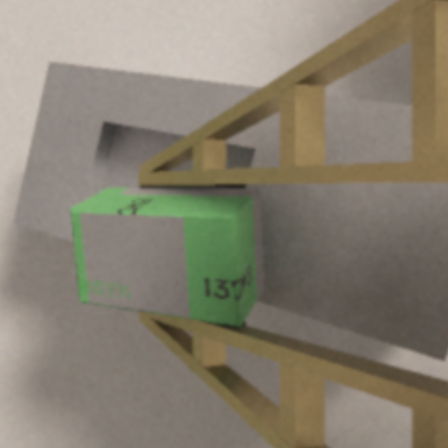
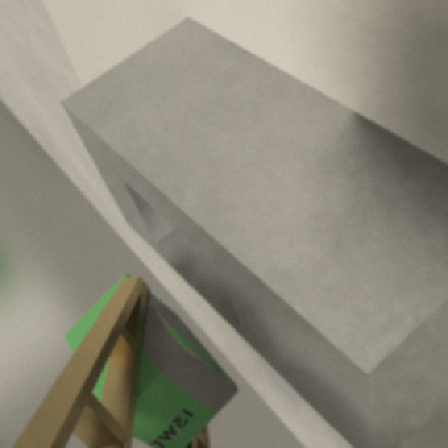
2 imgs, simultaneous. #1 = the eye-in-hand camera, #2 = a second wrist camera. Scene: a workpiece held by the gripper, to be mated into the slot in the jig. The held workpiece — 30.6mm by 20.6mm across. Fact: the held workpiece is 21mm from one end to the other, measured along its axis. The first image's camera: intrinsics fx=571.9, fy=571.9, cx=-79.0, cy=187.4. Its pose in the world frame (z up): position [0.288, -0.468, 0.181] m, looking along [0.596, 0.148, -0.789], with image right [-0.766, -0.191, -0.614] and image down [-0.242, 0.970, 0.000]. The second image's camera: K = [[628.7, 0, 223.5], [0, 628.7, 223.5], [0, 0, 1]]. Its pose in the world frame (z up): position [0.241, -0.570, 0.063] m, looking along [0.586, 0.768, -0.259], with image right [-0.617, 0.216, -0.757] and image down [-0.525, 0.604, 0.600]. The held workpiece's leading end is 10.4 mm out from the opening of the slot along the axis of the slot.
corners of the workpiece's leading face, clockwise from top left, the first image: [112, 189], [257, 191], [261, 284], [119, 269]
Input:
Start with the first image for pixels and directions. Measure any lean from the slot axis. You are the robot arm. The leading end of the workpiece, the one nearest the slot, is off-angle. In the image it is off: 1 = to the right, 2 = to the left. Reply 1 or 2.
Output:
1
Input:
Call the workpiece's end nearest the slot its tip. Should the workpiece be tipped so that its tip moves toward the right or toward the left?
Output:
Its tip should move toward the left.
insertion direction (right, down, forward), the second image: [0.76, -0.60, 0.26]
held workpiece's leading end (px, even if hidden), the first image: [182, 233]
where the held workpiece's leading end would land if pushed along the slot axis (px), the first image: [193, 231]
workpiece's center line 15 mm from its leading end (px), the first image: [157, 255]
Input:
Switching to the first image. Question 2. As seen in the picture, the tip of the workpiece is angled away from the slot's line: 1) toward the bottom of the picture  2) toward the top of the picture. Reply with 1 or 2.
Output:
2
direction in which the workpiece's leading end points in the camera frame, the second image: [0.69, -0.72, 0.06]
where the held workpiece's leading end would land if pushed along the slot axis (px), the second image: [217, 298]
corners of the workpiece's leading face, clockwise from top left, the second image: [129, 274], [177, 314], [237, 386], [186, 346]
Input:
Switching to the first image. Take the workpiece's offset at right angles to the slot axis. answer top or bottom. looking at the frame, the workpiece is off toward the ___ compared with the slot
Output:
bottom
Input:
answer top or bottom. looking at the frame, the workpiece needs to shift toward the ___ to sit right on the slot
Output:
top
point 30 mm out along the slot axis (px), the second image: [72, 340]
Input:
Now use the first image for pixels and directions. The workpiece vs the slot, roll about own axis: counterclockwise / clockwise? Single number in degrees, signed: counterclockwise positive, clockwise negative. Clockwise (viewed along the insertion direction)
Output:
14
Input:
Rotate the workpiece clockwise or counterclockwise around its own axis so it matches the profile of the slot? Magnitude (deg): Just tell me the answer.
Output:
14° clockwise
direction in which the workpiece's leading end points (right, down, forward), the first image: [0.65, -0.22, 0.72]
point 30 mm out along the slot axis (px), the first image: [117, 184]
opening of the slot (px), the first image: [160, 184]
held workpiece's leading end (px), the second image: [181, 328]
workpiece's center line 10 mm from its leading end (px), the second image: [149, 361]
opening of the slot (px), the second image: [182, 253]
